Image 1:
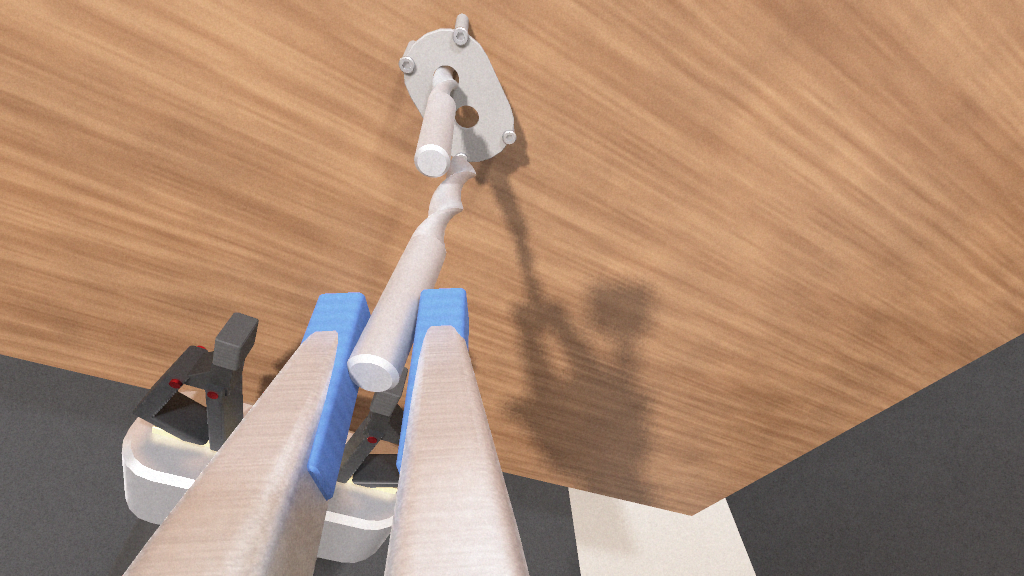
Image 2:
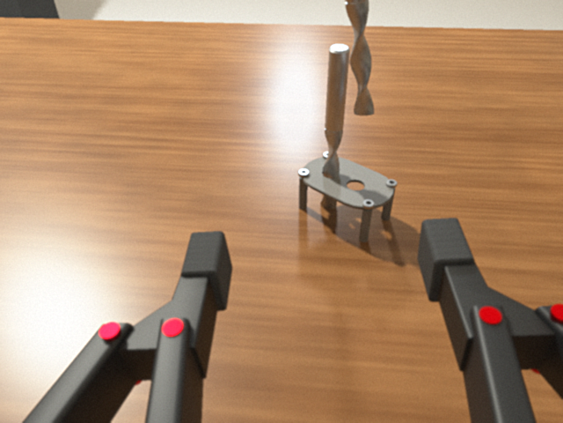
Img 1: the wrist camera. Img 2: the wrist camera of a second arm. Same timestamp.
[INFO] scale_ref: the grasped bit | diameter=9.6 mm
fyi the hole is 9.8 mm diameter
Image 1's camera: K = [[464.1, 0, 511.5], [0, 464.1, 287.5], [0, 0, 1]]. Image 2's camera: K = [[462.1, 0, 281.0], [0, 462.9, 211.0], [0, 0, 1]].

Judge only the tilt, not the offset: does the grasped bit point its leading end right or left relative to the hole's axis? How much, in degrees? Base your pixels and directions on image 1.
8.8° right
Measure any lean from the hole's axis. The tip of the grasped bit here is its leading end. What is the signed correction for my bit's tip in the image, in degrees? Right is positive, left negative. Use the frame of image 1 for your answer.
-8.8°
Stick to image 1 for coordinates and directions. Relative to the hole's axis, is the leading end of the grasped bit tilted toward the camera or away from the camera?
Away
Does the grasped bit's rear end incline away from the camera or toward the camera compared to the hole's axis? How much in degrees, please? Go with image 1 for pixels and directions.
2.8° toward
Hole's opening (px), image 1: (466, 117)
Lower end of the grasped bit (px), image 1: (464, 166)
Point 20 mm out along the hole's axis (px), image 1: (465, 138)
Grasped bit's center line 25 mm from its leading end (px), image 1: (448, 200)
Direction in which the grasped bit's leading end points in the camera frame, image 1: [0.10, -0.61, 0.79]
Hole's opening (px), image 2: (355, 184)
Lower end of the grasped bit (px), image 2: (364, 113)
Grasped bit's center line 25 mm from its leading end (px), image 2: (360, 62)
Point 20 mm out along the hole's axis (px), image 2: (359, 153)
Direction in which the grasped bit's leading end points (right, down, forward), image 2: [0.17, 0.75, 0.64]
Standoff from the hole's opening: 42 mm
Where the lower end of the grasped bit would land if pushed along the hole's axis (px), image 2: (355, 184)
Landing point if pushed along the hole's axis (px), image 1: (466, 117)
